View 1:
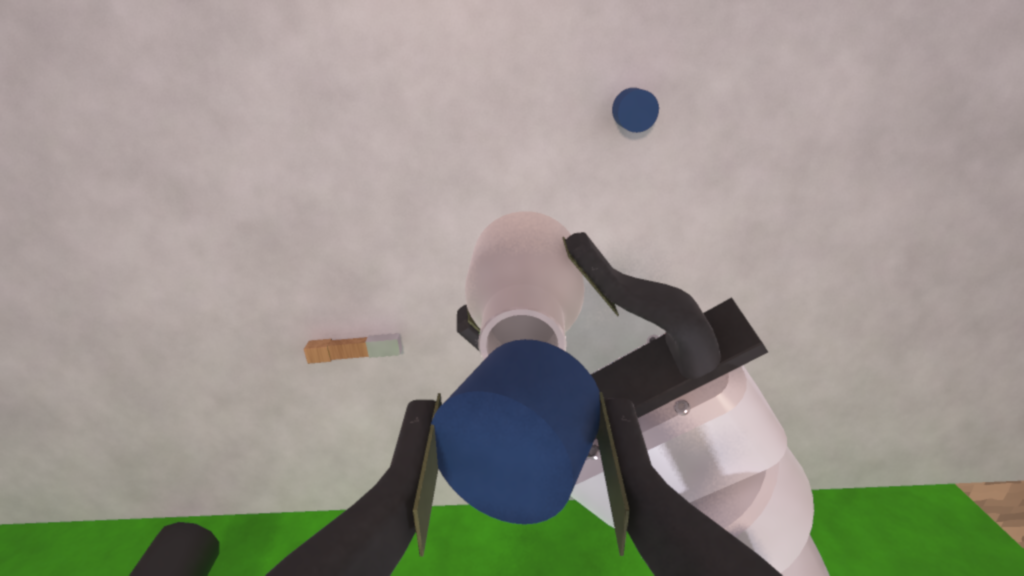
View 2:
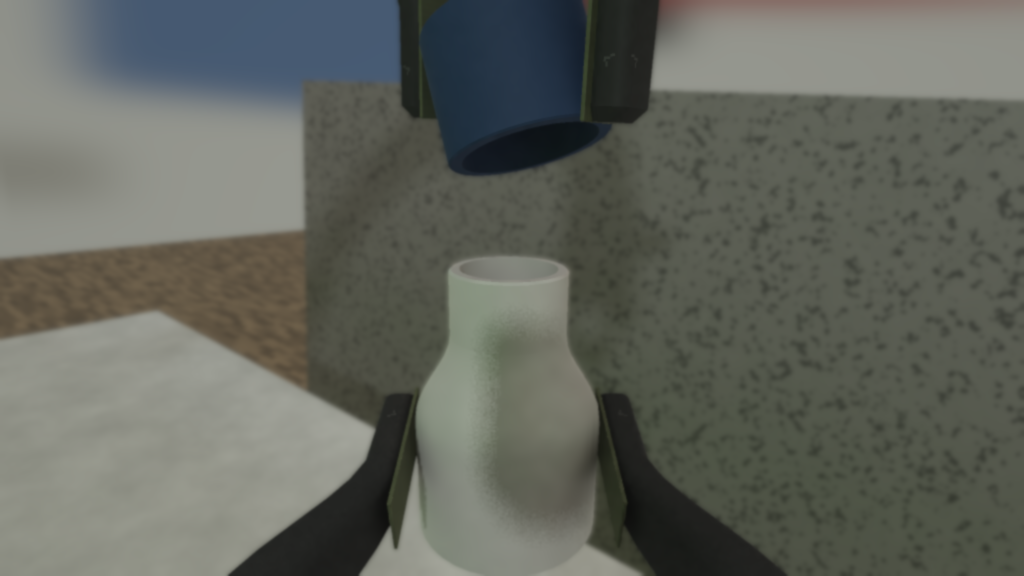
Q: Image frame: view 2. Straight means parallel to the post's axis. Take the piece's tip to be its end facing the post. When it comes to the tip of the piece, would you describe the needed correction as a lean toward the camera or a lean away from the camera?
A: Away

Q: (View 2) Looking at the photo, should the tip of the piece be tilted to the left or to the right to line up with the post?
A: To the left.

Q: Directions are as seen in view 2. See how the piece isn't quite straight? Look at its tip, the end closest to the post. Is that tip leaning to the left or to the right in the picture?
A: Right

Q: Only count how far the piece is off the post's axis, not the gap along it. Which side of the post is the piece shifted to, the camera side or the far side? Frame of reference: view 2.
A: The camera side, 2 mm.

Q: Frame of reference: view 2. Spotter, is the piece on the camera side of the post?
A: Yes

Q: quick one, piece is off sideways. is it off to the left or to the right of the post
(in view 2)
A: to the right

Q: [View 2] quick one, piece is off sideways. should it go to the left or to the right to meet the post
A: to the left

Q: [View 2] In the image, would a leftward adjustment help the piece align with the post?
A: Yes
